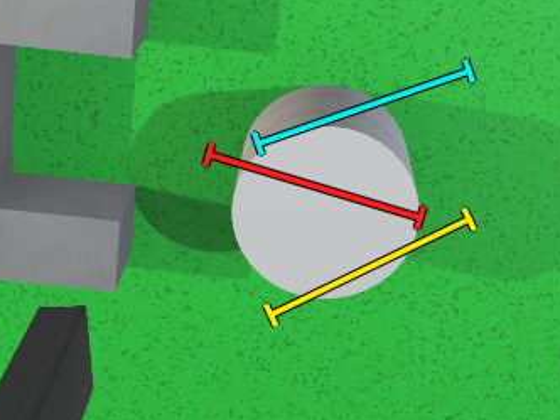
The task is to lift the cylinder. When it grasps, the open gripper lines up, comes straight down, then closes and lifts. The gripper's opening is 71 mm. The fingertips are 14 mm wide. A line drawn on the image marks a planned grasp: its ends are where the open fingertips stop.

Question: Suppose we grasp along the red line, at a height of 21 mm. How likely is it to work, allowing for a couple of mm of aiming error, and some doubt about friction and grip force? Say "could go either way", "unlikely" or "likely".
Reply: likely
